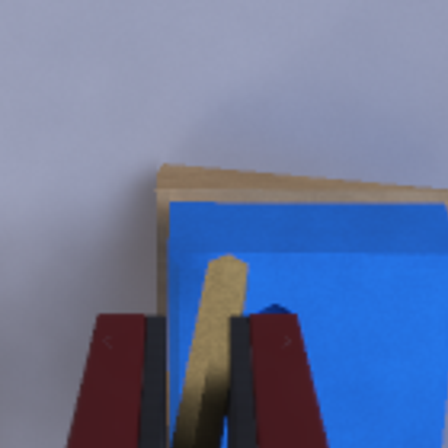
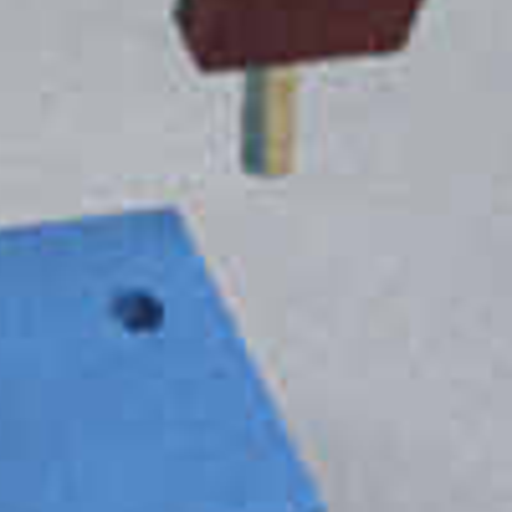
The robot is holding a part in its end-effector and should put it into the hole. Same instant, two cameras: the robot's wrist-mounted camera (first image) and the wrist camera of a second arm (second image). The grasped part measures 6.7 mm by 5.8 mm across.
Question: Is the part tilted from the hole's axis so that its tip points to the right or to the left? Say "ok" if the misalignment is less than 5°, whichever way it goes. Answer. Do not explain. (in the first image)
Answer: right
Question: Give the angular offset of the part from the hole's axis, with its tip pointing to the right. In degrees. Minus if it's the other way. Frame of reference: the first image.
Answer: 8
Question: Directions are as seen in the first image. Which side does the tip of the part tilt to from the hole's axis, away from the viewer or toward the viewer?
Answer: toward
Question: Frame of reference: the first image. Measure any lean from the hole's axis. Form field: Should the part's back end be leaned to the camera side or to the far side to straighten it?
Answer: The back end should be leaned 9° to the camera side.
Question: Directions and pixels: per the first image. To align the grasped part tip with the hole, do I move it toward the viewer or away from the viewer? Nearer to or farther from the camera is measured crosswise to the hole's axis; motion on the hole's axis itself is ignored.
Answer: away
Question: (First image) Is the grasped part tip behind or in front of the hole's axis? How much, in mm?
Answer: 17 mm in front
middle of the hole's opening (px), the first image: (274, 323)
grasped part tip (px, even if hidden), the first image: (228, 270)
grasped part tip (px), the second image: (267, 164)
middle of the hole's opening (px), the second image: (137, 310)
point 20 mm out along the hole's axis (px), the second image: (171, 189)
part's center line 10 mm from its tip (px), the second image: (269, 96)
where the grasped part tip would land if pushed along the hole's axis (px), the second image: (242, 244)
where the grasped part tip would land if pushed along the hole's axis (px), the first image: (227, 230)
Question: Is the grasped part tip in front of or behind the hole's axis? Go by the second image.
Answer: behind
